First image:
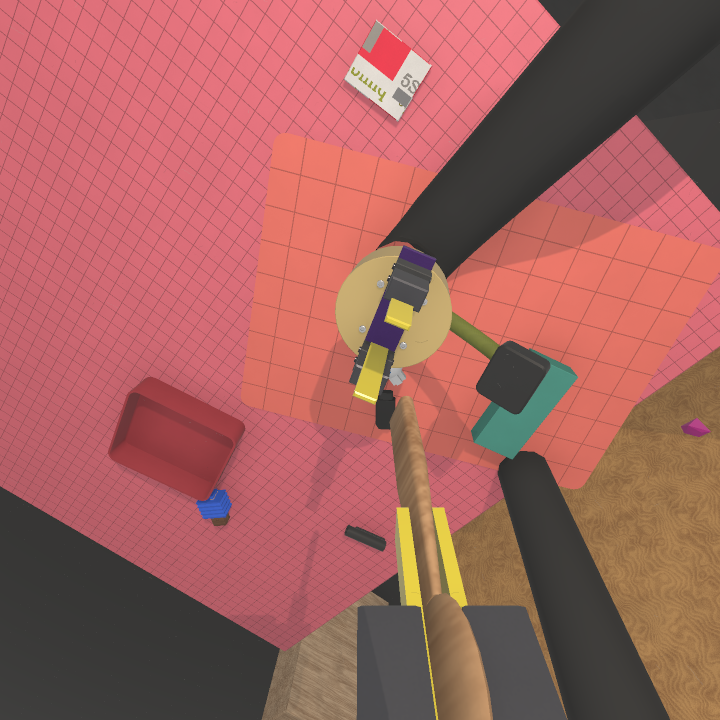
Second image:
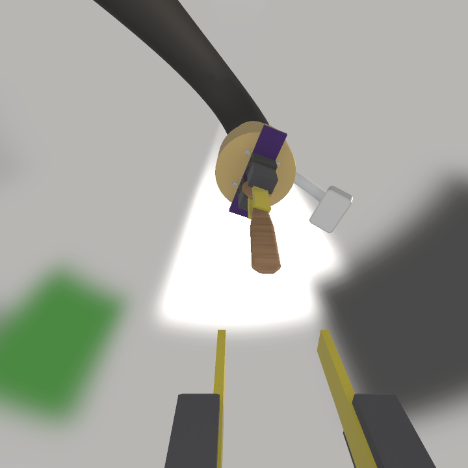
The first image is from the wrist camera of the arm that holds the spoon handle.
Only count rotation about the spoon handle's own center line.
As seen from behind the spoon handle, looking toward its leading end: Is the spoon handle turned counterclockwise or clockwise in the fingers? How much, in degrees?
19.5 degrees clockwise

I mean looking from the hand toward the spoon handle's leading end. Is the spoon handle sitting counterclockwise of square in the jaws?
no

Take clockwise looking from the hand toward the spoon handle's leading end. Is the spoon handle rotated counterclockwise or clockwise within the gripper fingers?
clockwise
